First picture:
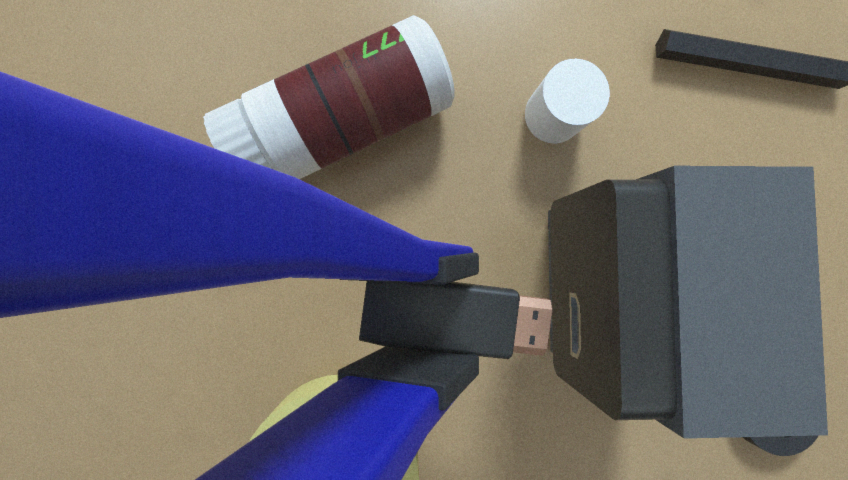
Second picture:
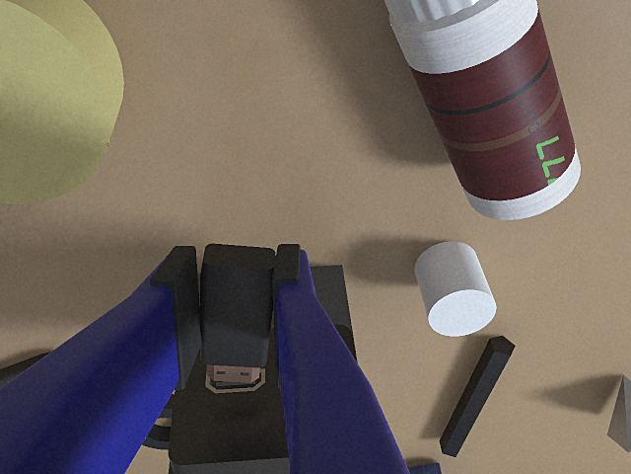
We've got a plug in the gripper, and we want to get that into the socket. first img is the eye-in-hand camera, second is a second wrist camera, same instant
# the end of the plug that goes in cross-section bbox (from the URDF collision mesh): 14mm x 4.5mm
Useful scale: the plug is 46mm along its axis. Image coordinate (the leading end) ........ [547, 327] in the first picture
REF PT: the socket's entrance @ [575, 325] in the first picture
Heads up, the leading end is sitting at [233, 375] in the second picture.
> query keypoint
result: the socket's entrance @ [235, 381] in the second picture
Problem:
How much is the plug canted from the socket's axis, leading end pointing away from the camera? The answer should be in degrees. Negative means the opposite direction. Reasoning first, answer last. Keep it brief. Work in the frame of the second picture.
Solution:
If it were straight, the plug would be seen about 37° from end-on
It's seen about 33° from end-on
Its rear end leans 37 - 33 = 4° towards the camera, so its leading end points away from the camera
=> 4
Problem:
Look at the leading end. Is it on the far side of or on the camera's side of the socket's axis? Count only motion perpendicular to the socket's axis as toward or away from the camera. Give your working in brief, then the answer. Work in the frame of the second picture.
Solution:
The second picture: leading end at [233, 375], socket at [235, 381]
The first picture: leading end at [547, 327], socket at [575, 325]
Let g be the gap along the axis, d the offset away from the second picture's camera, and s the offset to the right in the second picture
s ≈ -0.4 mm
In the second picture it looks 1.7 mm out along the axis: 0.6 g + 0.8 d = 1.7
In the first picture it looks 6.8 mm out along the axis: 0.94 g + 0.35 d = 6.8
Solving: g = 8.9 mm, d = -4.6 mm
=> camera's side
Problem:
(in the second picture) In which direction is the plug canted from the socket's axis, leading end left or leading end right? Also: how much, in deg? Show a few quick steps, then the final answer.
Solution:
Leading end at [233, 375]
30 mm back along its center line: [237, 303]
If it were straight, that would be at [221, 297]
The difference has a component of 15.0 px right
At about 4.29 px/mm, that's 15.0 / 4.29 = 3.5 mm
Its rear end leans asin(3.5 / 30) = 7° that way, so its leading end points left
=> left, 7 degrees
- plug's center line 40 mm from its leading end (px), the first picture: [388, 309]
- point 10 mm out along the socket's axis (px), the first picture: [537, 325]
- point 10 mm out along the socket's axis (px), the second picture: [232, 359]
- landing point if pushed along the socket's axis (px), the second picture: [236, 395]
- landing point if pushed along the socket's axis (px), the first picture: [582, 327]
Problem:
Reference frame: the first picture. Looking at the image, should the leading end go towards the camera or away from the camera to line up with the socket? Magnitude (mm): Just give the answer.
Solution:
away, 4.6 mm
